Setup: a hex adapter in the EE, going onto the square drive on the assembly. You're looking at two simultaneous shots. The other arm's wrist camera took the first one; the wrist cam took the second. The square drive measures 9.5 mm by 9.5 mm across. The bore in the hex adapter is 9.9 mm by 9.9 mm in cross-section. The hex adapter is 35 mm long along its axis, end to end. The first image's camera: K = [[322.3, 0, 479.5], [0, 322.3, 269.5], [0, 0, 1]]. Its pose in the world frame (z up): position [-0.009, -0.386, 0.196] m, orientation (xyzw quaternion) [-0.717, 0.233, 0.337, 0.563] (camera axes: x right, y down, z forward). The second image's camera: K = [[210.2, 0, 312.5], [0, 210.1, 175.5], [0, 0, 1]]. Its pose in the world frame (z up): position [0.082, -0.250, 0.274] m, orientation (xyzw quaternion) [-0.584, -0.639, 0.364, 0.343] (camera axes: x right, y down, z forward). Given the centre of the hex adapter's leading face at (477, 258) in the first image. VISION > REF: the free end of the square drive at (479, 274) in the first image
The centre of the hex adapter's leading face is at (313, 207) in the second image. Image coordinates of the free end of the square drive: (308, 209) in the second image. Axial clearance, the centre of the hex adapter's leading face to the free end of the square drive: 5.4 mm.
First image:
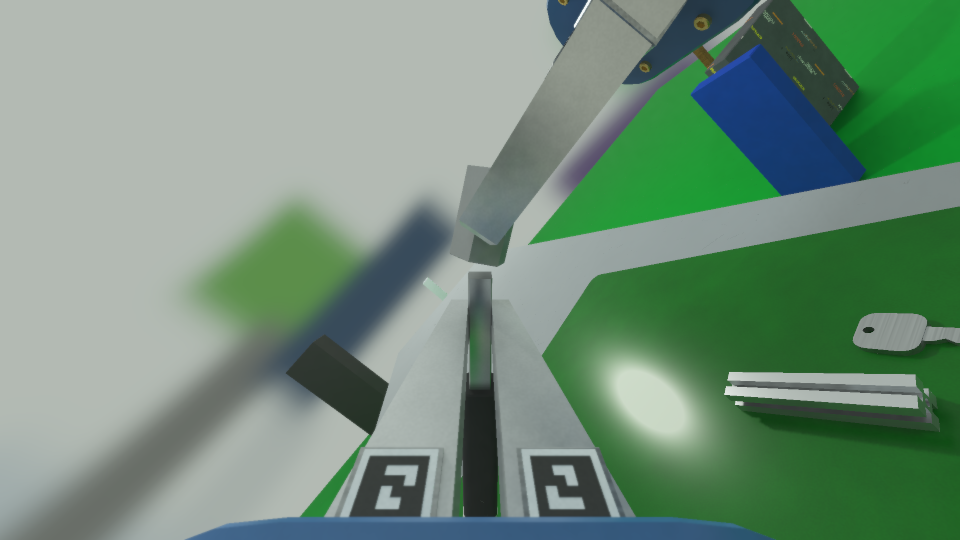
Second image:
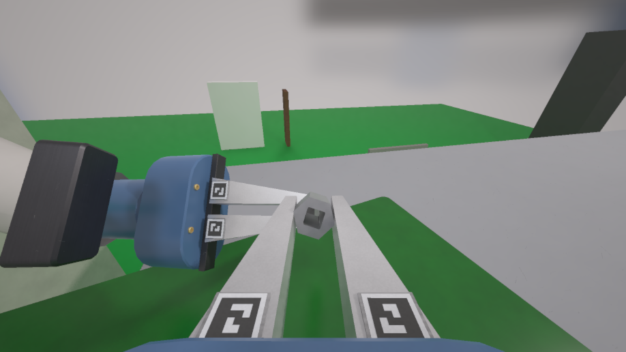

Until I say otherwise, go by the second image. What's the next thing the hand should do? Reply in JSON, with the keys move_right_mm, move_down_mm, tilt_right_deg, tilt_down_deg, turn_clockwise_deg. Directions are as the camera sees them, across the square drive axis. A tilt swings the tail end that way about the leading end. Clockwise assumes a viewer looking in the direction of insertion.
{"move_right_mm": -4.7, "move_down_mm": 1.0, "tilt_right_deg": -5, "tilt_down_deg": -13, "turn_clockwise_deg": -18}
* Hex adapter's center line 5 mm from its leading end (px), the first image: (480, 247)
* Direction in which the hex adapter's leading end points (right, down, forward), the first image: [-0.22, 0.96, 0.20]
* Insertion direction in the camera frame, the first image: [0.00, 0.95, 0.30]
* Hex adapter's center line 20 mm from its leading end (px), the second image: (314, 213)
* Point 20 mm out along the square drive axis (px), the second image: (304, 207)
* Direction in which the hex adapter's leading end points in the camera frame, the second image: [0.00, -0.01, 1.00]
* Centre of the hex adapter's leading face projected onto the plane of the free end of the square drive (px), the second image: (314, 208)
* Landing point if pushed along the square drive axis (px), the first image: (477, 271)
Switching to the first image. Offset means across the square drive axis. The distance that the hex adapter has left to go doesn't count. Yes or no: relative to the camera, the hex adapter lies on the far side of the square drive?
Yes
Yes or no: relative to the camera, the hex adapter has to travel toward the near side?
Yes
